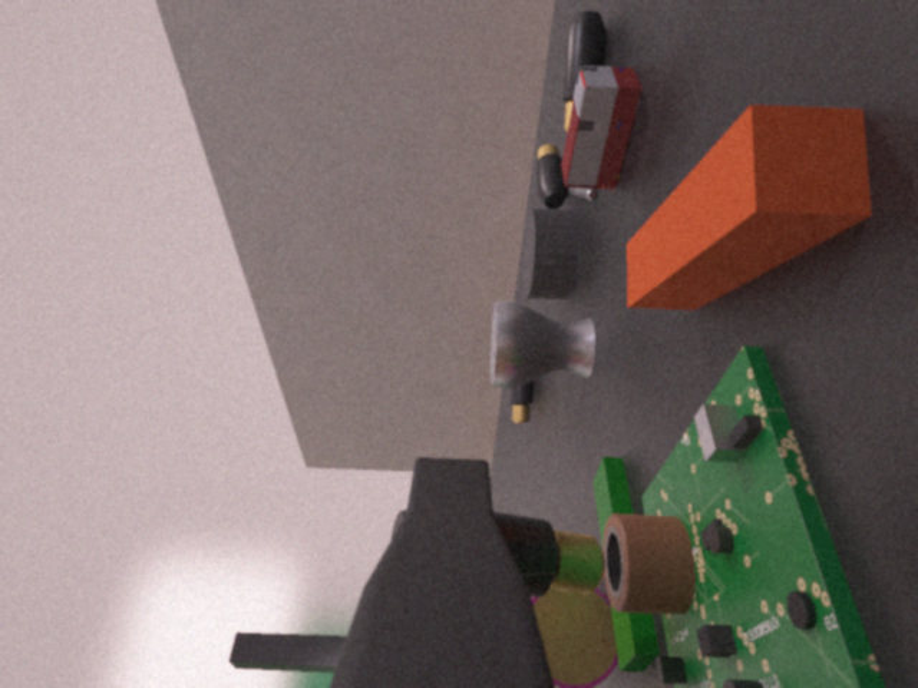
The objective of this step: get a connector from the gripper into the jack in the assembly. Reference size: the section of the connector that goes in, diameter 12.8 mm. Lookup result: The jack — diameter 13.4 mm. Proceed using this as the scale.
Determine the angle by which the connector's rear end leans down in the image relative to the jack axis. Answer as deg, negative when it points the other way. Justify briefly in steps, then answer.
Tip at (594, 565)
10 mm back along its center line: (555, 559)
If it were straight, that would be at (551, 563)
The difference has a component of 4.1 px up in the image
At about 4.65 px/mm, that's 4.1 / 4.65 = 0.9 mm
Its rear end leans asin(0.9 / 10) = 5° that way, so its tip points down in the image
Final answer: -5
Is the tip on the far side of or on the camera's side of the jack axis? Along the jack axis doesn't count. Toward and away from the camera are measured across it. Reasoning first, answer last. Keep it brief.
Tip at (594, 565), jack at (613, 561)
Gap along the axis ≈ 5.6 mm
Pushed straight in, it lands at (618, 566)
Its miss has a component of 4.7 px towards the camera
Scale that way ≈ 1.14 px/mm
Offset = 4.7 / 1.14 = 4.1 mm
Final answer: camera's side
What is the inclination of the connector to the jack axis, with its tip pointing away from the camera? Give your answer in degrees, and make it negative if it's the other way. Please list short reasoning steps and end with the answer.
If it were straight, the connector would be seen about 77° from end-on
It's seen about 59° from end-on
Its rear end leans 77 - 59 = 18° towards the camera, so its tip points away from the camera
Final answer: 18
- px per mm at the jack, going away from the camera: 1.1
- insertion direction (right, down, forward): [1.00, 0.04, 0.00]
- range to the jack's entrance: 15.4 cm
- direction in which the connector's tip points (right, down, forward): [0.94, 0.22, 0.26]
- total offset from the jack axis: 4.2 mm
